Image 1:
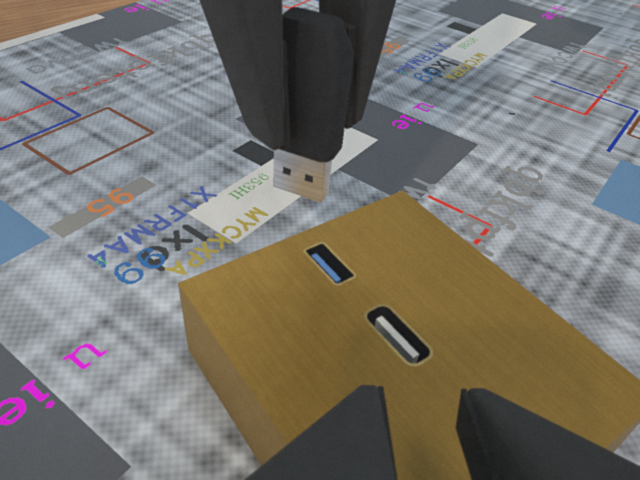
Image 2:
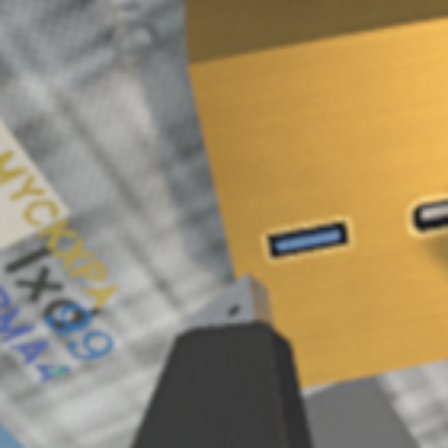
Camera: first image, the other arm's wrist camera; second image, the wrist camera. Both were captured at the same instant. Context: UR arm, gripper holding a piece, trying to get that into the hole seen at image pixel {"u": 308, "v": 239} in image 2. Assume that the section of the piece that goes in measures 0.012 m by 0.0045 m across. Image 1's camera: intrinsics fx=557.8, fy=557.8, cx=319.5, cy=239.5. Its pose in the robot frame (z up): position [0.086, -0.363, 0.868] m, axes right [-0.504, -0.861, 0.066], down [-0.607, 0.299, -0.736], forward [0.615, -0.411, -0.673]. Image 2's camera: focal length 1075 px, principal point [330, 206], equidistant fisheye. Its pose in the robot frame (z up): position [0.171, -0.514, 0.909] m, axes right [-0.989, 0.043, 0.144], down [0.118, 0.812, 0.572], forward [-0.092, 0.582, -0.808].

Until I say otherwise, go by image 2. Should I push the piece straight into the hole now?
No. Roll the piece 31° clockwise, as seen from its back end. Shift the piece 1.3 cm to the right. Then slide it straight in.

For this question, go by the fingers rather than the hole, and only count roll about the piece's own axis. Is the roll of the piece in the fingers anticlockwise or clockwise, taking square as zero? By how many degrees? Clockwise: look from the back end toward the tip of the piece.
anticlockwise, 31°
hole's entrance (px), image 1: [329, 263]
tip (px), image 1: [300, 189]
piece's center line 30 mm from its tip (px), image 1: [309, 65]
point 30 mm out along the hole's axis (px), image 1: [341, 151]
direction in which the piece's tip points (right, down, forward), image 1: [-0.08, 0.72, 0.68]
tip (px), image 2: [227, 303]
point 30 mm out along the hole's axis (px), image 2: [337, 376]
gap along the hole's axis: 1.2 cm
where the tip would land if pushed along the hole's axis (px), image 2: [221, 253]
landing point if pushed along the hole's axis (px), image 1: [298, 229]
